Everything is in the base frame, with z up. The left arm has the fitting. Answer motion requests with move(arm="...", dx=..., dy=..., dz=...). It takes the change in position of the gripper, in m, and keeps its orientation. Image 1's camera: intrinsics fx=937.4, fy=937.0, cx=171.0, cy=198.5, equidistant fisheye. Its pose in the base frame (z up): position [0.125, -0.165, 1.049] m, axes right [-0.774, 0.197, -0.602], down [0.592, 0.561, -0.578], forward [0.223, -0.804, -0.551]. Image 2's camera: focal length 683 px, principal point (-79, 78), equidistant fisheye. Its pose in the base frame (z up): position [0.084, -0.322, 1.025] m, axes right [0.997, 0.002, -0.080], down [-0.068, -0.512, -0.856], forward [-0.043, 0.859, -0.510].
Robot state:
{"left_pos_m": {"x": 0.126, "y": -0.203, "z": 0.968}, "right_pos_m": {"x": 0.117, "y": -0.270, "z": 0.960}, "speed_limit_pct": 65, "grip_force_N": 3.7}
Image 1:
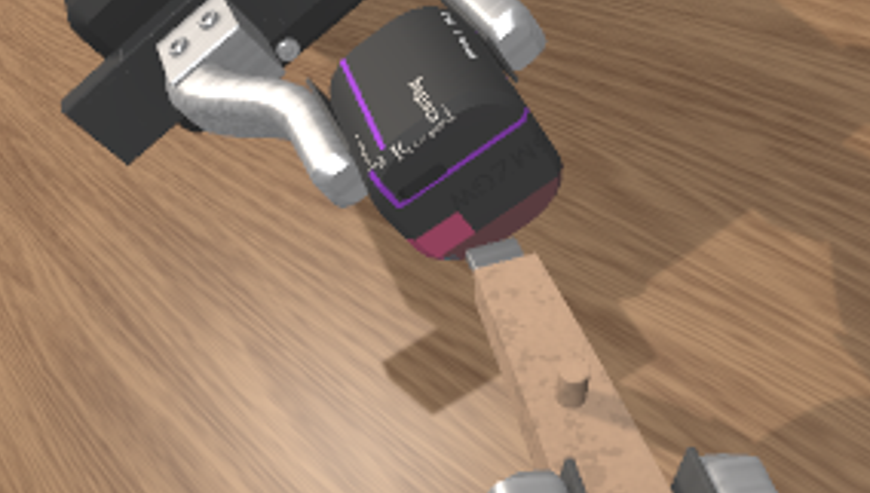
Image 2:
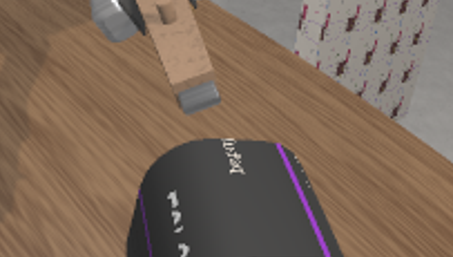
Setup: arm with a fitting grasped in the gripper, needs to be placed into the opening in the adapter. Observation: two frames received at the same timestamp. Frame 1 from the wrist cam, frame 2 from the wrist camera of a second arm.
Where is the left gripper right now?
{"x": 0.126, "y": -0.203, "z": 0.968}
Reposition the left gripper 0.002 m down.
move(arm="left", dx=0.000, dy=0.000, dz=-0.002)
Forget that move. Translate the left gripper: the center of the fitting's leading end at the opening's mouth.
move(arm="left", dx=0.002, dy=-0.017, dz=-0.001)
